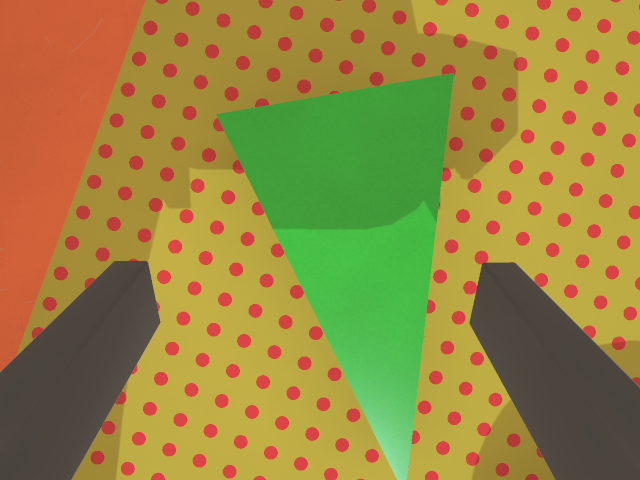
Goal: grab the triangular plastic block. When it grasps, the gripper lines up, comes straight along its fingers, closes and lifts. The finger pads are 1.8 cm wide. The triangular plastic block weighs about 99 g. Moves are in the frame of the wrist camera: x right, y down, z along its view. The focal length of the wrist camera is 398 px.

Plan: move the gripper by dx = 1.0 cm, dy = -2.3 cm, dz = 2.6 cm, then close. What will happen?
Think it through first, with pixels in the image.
Open fingertips: (221, 208) and (473, 209)
Their height above the table: 1.8 cm
Way in: clear.
The fingers overlap it by 1.4 cm from their tips.
Width at the pads: 5.4 cm
Once gripped, the pads press on it about 15° from head-on.
Weight: about 99 g
Center of mass: (354, 229)
The pads can hold that.
Answer: It's held firmly, and lifts cleanly.

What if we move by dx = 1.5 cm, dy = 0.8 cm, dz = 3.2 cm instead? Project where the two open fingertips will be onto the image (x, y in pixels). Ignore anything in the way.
(242, 304) and (483, 305)

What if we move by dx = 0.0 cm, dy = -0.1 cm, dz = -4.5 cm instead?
(8, 333) and (610, 335)

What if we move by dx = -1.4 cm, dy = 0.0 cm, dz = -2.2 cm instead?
(27, 309) and (444, 311)

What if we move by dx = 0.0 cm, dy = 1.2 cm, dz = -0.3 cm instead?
(149, 345) and (480, 345)

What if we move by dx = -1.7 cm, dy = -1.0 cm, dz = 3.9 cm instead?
(152, 250) and (381, 251)

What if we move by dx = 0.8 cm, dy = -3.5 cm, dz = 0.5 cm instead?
(194, 153) and (499, 155)

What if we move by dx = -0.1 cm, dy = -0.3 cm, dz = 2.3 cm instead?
(183, 273) and (442, 274)
